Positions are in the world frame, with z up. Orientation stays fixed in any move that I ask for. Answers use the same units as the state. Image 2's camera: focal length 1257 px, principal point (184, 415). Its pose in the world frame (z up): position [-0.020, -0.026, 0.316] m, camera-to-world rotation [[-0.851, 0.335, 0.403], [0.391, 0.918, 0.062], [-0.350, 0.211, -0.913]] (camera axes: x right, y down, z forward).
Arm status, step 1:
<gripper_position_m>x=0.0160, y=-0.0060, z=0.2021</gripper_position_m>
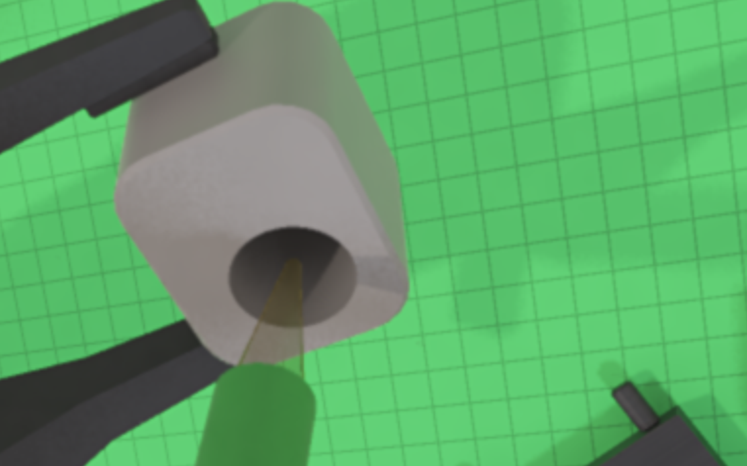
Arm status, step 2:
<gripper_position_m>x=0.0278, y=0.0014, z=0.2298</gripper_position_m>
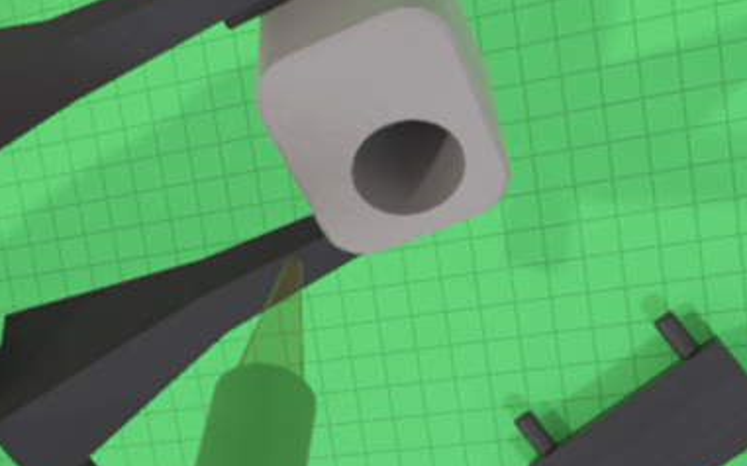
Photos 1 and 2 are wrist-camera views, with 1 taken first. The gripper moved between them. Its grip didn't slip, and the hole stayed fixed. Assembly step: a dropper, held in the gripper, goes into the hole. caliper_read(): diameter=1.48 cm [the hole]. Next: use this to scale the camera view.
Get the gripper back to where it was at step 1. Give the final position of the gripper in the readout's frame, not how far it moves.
x=0.0160, y=-0.0060, z=0.2021
